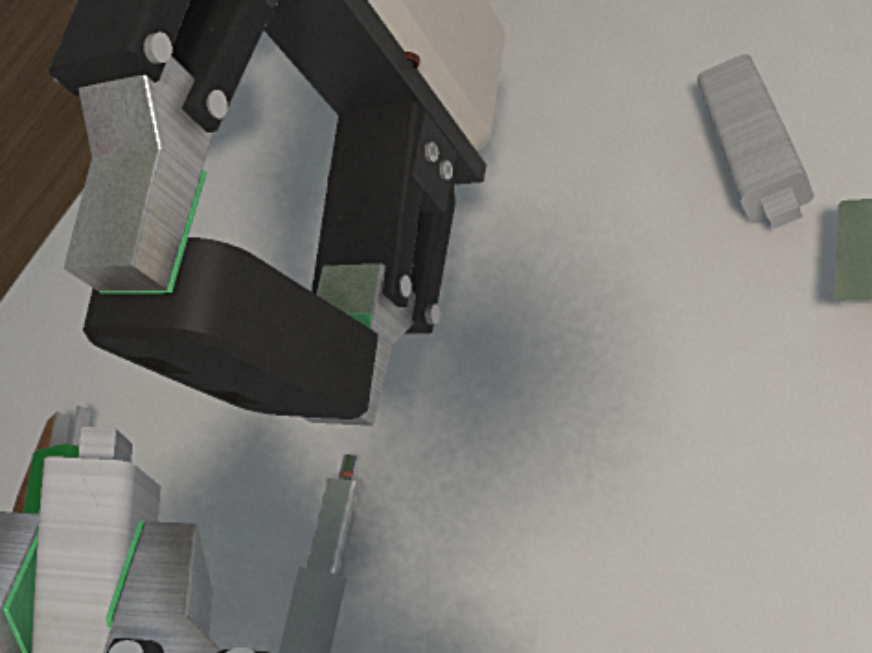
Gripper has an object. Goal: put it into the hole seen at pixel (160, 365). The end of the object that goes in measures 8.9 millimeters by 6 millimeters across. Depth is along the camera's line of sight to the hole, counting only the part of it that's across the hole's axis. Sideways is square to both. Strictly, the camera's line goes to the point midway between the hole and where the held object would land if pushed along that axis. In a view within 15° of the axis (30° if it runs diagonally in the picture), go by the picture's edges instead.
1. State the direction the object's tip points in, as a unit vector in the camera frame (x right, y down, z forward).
[-0.04, -0.86, 0.52]
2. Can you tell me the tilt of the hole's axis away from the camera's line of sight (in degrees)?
79
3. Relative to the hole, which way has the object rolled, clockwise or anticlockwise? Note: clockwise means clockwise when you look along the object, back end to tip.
Clockwise
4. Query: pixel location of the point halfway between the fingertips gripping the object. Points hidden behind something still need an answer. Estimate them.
(104, 553)
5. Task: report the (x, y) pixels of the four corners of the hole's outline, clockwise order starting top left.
(126, 356), (156, 357), (194, 374), (164, 372)
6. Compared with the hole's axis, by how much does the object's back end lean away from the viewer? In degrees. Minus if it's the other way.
-9
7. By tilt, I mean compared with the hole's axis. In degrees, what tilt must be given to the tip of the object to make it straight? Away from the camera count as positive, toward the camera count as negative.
-9°
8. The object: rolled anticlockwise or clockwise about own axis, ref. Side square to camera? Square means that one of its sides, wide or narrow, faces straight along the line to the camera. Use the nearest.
Anticlockwise
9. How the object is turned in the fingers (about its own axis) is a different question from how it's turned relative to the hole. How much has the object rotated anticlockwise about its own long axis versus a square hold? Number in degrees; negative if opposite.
0
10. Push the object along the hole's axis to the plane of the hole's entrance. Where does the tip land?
(124, 351)
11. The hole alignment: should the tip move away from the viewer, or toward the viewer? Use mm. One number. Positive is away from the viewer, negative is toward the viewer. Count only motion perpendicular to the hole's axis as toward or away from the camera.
+4.7
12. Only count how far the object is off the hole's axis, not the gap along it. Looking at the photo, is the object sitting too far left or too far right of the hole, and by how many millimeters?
Too far left, 6.5 mm
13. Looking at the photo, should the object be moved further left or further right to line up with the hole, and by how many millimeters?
Further right, 6.5 mm
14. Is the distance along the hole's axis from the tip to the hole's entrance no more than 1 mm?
No
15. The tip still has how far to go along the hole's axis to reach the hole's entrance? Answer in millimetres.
14.3 mm
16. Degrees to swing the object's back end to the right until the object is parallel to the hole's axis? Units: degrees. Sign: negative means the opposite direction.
-5
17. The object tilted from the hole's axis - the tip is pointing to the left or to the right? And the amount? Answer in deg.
5° left
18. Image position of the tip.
(107, 434)
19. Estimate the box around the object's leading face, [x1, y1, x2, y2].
[82, 426, 131, 442]
